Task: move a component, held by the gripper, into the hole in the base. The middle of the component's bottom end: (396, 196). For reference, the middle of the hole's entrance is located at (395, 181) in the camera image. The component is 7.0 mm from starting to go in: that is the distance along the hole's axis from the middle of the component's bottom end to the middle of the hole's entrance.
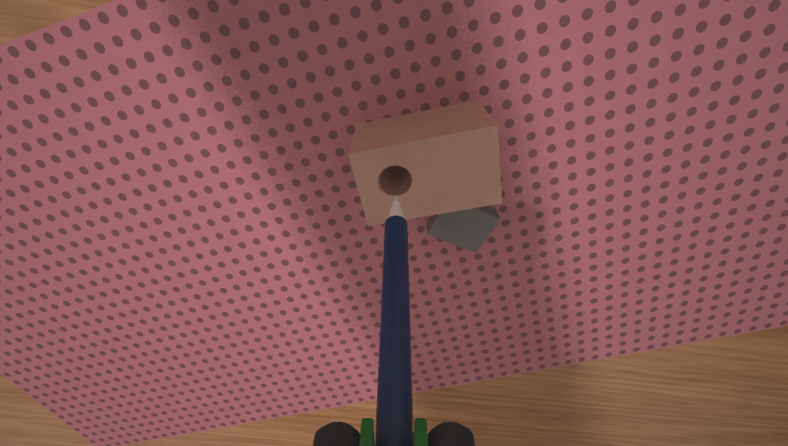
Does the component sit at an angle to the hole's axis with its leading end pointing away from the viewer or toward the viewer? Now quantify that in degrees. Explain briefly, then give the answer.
If it were straight, the component would be seen about 27° from end-on
It's seen about 36° from end-on
Its rear end leans 36 - 27 = 9° away from the viewer, so its leading end points toward the viewer
=> 9° toward

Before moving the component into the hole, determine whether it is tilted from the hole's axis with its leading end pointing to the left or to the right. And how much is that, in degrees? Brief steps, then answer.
Leading end at (396, 196)
50 mm back along its center line: (395, 299)
If it were straight, that would be at (397, 279)
The difference has a component of 2.0 px to the left
At about 3.57 px/mm, that's 2.0 / 3.57 = 0.6 mm
Its rear end leans asin(0.6 / 50) = 1° that way, so its leading end points to the right
=> 1° right

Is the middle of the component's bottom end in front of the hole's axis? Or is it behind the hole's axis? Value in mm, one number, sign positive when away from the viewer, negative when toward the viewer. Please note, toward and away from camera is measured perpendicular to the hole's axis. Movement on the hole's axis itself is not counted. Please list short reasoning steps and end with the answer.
Leading end at (396, 196), hole at (395, 181)
Gap along the axis ≈ 7.0 mm
Pushed straight in, it lands at (396, 188)
Its miss has a component of 6.8 px away from the viewer
Scale that way ≈ 2.26 px/mm
Offset = 6.8 / 2.26 = 3.0 mm
=> +3.0
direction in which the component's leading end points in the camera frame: [0.01, -0.64, 0.76]
